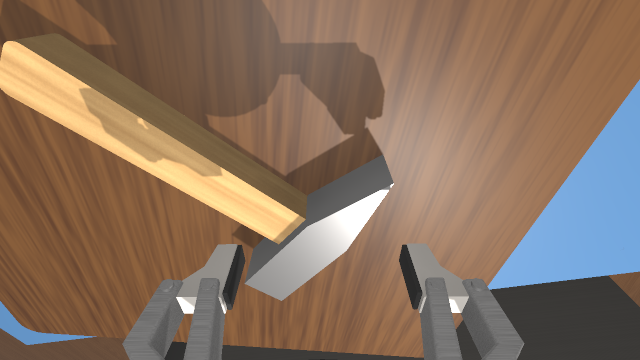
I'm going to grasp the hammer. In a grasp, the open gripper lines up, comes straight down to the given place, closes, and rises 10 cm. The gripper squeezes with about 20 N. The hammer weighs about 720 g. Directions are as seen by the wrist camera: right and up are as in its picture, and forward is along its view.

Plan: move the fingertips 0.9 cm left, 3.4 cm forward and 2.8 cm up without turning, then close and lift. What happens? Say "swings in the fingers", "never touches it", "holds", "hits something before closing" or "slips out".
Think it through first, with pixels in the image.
Open fingertips: (244, 188) and (368, 187)
Their height above the table: 1.7 cm
Way in: a finger hits the hammer at (373, 195).
Answer: hits something before closing

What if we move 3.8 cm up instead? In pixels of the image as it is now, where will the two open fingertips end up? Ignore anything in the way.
(244, 167) and (400, 166)

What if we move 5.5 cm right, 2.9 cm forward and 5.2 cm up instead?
(357, 144) and (484, 144)

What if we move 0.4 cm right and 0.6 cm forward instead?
(256, 249) and (405, 248)

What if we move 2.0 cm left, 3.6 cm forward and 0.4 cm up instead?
(226, 229) and (348, 229)
